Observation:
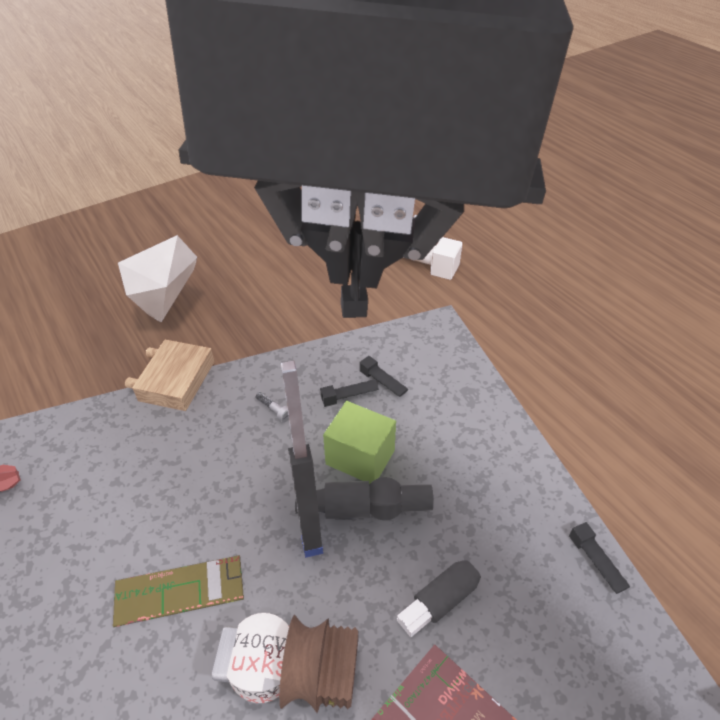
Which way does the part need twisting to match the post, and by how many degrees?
Counterclockwise, 8°

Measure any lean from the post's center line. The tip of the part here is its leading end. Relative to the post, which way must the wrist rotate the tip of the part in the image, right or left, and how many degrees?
Right, 4 degrees

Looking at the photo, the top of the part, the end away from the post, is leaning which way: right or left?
right

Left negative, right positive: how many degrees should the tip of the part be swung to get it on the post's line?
4°

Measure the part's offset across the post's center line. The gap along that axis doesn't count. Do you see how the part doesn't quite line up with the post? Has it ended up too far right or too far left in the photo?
It's ended up too far right.

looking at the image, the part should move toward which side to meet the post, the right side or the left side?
the left side

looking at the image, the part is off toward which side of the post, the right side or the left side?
the right side

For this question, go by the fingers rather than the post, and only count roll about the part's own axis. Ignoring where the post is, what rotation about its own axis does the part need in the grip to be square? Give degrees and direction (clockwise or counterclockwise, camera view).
13° clockwise

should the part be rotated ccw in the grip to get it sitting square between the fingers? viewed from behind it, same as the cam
no

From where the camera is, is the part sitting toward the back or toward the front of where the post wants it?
back
